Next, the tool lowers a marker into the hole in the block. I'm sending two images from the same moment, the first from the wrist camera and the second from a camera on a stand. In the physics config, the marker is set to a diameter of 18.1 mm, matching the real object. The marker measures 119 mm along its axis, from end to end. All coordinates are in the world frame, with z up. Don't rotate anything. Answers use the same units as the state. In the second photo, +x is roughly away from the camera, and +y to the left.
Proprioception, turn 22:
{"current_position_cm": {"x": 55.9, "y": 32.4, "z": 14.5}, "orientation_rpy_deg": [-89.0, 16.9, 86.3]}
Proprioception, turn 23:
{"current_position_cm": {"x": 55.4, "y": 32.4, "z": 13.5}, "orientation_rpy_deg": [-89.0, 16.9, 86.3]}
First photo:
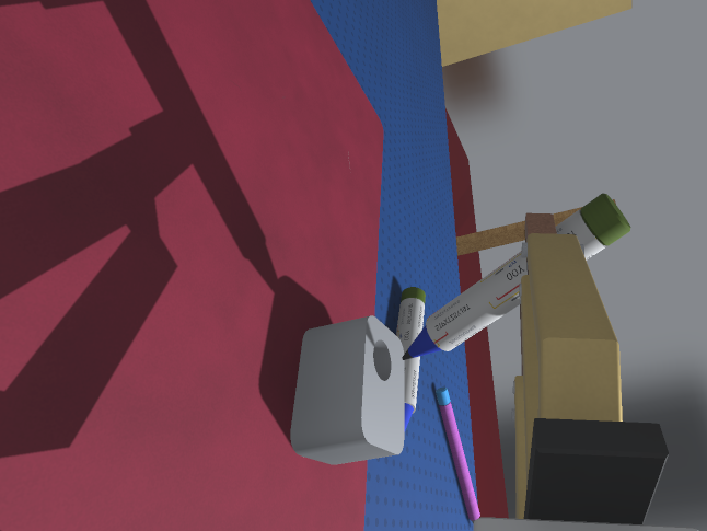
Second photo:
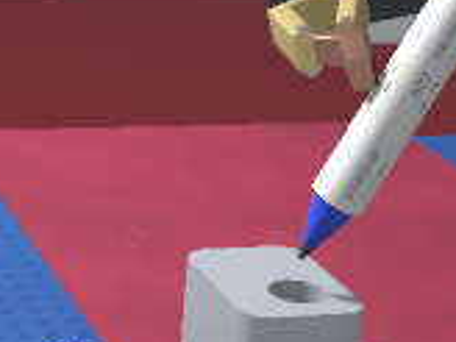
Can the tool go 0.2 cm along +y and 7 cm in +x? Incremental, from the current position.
{"x": 7.0, "y": 0.2, "z": 0.0}

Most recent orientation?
[-89.0, 16.9, 86.3]

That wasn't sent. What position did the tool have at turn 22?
{"x": 55.9, "y": 32.4, "z": 14.5}
